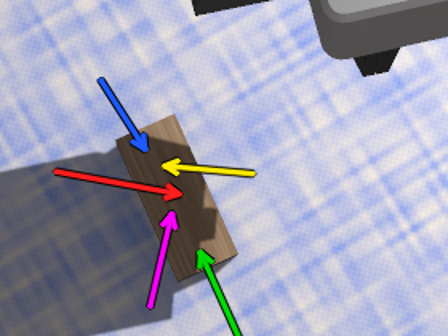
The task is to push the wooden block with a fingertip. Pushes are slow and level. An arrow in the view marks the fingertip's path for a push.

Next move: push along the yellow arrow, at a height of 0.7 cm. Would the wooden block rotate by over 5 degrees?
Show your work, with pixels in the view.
The push goes from [253, 173] to [164, 165].
In the view, it goes mostly left.
The center of mass is at [176, 198].
The push's line passes above the center of mass.
Pushing left, above the center of mass, turns it counterclockwise.
Answer: Yes.
